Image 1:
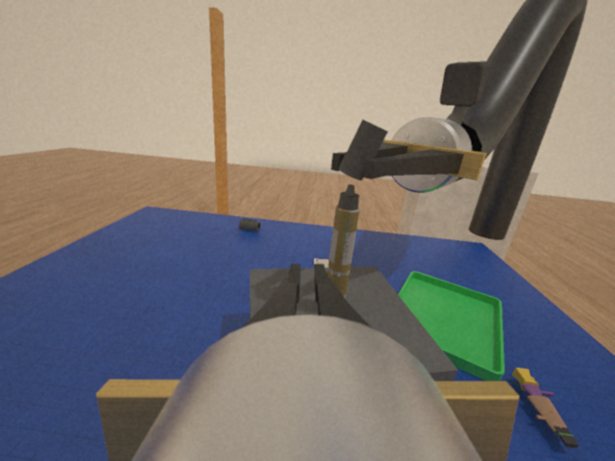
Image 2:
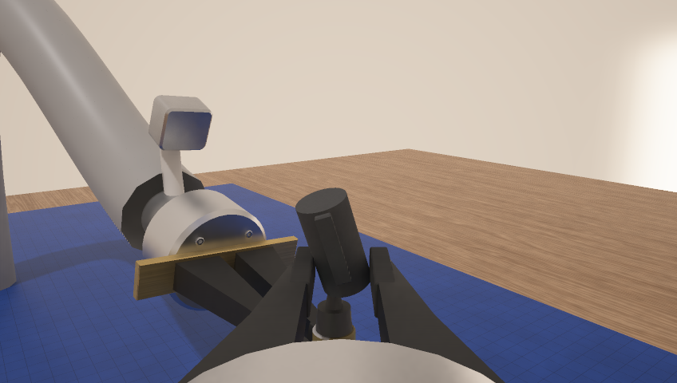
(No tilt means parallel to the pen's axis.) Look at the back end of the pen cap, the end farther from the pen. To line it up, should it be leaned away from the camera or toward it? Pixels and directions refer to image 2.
Away
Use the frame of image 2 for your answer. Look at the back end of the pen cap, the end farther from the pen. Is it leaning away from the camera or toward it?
Toward it
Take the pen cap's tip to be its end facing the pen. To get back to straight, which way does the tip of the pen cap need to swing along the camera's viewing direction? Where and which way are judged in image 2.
Toward the camera
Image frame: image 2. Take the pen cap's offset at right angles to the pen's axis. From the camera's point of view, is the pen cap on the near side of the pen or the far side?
The near side.
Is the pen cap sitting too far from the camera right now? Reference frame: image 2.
No
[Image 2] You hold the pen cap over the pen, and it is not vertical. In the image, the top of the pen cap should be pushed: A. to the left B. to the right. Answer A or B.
B
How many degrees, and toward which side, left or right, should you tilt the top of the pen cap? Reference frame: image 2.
16 degrees, right
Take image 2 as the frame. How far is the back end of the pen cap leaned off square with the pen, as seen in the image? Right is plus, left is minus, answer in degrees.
-16°
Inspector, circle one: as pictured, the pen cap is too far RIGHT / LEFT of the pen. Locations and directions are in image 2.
Right
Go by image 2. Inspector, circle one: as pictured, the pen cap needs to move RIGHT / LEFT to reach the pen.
Left
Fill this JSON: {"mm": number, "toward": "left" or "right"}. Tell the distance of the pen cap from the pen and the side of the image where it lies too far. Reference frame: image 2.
{"mm": 5.1, "toward": "right"}
